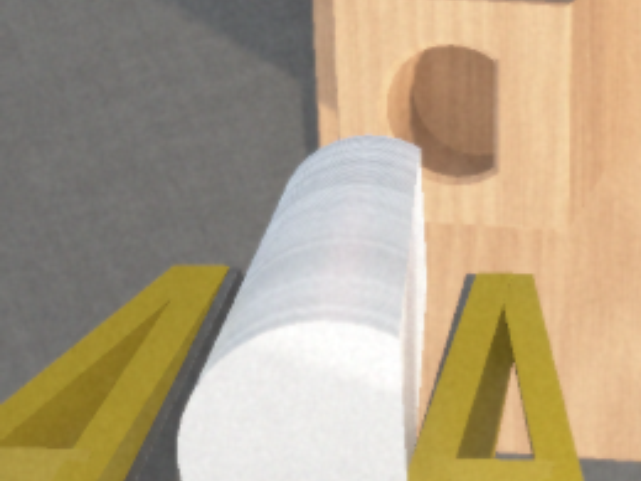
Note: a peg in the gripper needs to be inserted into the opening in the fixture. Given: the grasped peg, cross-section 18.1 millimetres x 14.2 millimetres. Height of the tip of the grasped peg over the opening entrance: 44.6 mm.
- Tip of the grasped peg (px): [372, 218]
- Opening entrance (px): [452, 113]
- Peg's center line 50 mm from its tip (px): [326, 436]
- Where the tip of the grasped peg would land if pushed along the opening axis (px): [481, 118]
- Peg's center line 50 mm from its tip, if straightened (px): [120, 450]
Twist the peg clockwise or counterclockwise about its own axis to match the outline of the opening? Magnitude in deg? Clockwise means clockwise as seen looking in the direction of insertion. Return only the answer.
Clockwise, 2 degrees
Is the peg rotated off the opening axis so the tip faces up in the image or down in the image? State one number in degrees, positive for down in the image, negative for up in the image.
0
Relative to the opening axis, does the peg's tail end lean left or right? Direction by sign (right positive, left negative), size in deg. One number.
+15
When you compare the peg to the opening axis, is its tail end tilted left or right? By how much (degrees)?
Right, 15 degrees
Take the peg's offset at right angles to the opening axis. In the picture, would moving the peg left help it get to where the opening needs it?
Yes
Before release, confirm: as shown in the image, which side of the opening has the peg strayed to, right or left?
Right
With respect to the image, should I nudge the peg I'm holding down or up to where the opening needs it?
up
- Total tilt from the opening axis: 15 degrees
